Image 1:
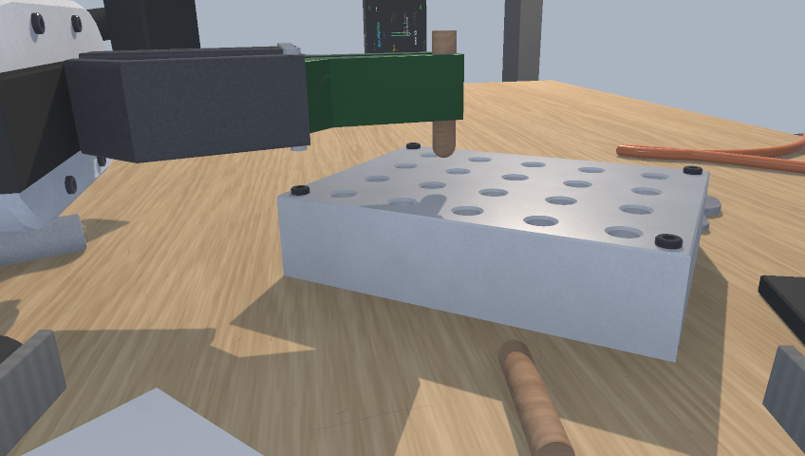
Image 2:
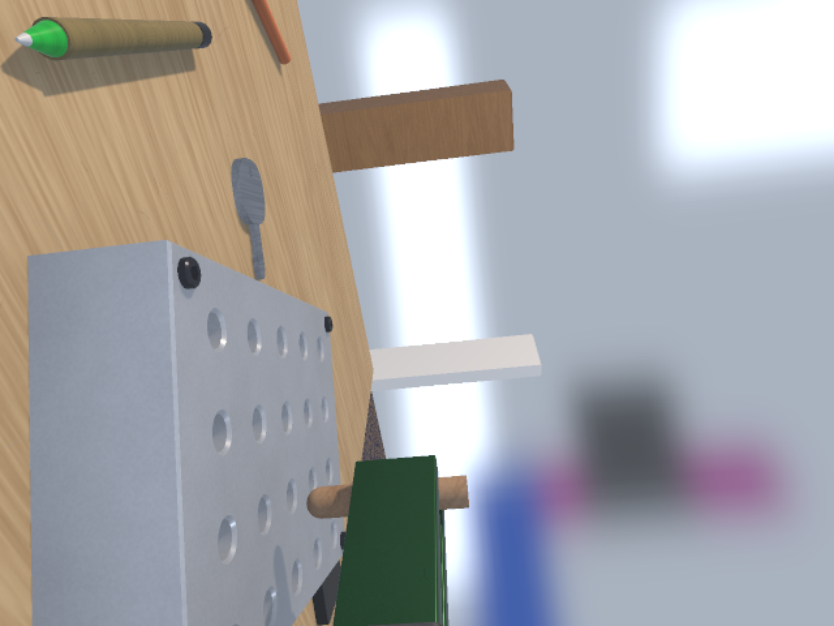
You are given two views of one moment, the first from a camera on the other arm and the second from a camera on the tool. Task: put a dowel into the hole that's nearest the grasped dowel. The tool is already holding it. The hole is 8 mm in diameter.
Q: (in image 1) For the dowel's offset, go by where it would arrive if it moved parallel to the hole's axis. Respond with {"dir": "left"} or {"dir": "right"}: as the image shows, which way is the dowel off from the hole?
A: {"dir": "right"}
